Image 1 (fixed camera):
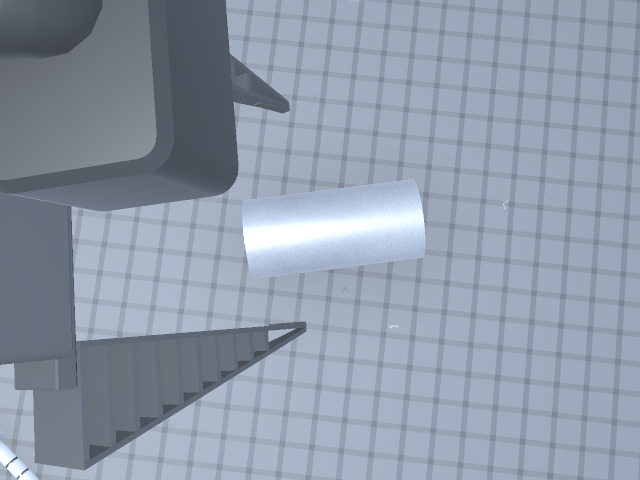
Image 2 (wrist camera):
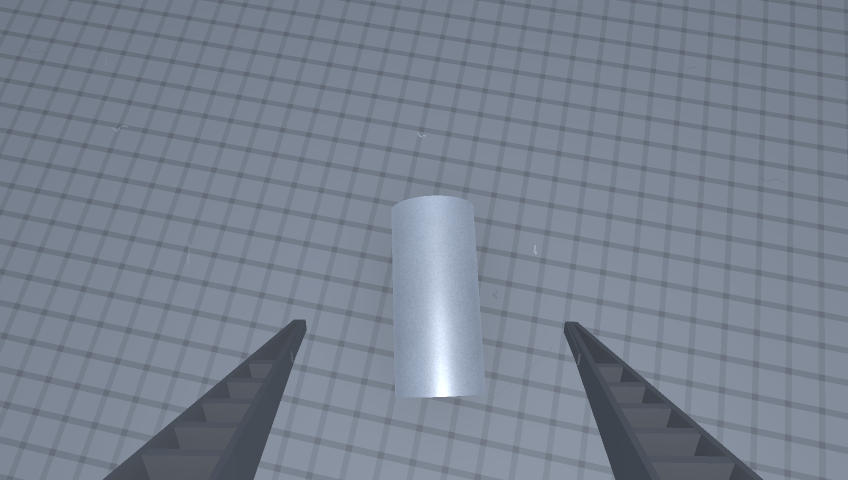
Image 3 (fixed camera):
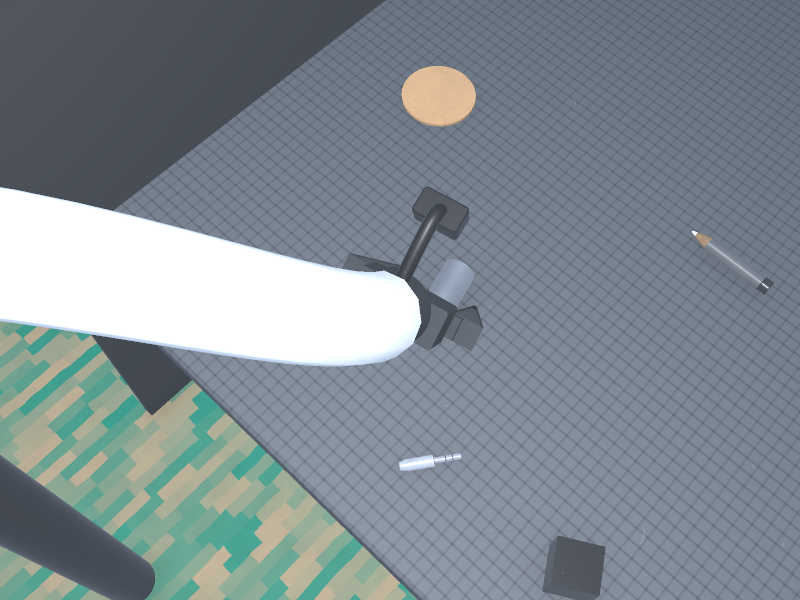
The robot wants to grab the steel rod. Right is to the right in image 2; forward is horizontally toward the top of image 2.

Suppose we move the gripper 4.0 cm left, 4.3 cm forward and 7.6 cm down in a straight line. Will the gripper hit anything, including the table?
Yes
